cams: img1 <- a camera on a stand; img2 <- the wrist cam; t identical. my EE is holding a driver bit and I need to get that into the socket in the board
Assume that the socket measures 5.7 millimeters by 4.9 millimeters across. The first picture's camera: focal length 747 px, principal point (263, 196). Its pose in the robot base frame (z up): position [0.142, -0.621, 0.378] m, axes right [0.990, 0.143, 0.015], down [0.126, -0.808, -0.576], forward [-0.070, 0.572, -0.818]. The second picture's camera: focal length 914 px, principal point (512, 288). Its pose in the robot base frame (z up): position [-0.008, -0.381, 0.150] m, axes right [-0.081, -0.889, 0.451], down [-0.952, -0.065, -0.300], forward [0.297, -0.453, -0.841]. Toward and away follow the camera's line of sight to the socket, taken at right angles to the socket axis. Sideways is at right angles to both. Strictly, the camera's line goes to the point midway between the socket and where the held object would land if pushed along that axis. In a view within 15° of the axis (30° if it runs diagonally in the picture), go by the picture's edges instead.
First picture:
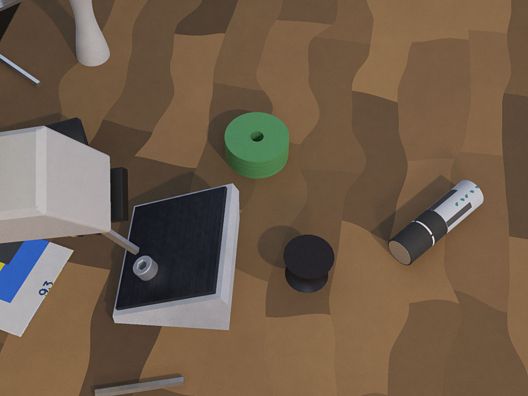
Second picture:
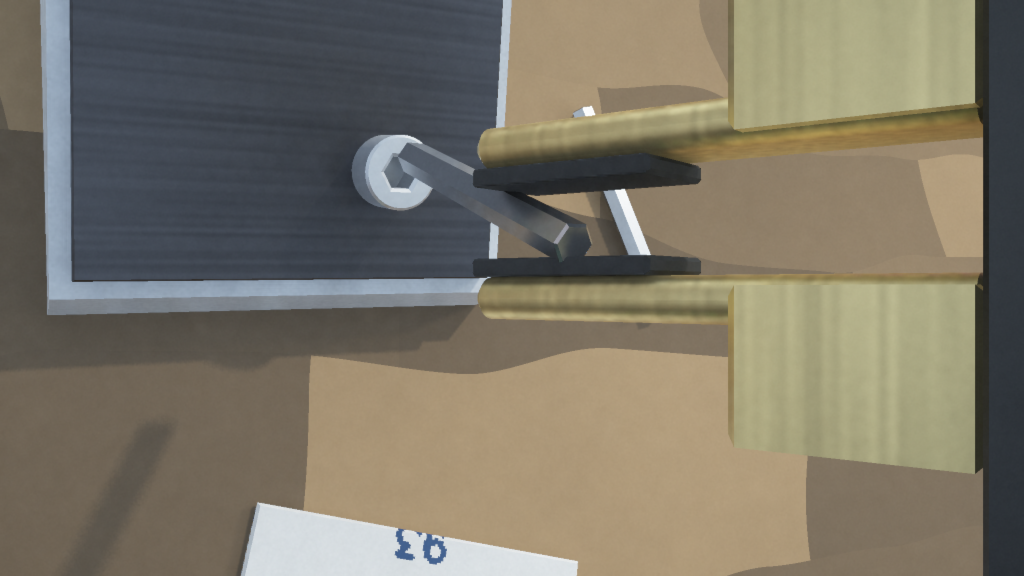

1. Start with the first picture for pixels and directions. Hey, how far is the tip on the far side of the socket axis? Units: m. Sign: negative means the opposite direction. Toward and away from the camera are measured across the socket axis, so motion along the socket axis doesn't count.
0.000
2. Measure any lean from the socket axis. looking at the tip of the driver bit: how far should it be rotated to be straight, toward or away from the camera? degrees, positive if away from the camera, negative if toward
+7°
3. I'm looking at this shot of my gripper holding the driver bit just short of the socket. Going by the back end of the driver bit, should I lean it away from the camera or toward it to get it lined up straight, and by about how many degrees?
Toward the camera, 7°
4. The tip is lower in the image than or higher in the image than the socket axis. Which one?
Higher
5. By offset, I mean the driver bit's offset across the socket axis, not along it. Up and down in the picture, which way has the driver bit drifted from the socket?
Up
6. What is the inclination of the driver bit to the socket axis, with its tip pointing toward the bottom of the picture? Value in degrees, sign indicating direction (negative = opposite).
-7
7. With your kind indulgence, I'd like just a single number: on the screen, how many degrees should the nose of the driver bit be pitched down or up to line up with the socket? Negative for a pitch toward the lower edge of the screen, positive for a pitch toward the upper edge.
-7°
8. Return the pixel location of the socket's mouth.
(141, 264)
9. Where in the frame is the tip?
(136, 251)
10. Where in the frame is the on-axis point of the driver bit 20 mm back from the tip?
(109, 233)
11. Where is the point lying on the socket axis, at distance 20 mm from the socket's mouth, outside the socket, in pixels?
(121, 246)
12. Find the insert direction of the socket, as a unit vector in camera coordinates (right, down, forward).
[0.42, 0.54, 0.72]
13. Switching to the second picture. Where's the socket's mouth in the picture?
(402, 173)
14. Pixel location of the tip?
(412, 157)
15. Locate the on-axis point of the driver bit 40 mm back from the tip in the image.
(545, 228)
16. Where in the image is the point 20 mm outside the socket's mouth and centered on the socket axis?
(454, 178)
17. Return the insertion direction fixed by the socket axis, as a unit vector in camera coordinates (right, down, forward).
[-0.47, -0.15, 0.87]
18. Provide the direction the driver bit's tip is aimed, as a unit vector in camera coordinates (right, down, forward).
[-0.46, -0.32, 0.83]
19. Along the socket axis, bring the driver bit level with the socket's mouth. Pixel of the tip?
(388, 155)
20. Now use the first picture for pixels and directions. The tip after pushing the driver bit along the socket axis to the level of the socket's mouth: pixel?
(146, 260)
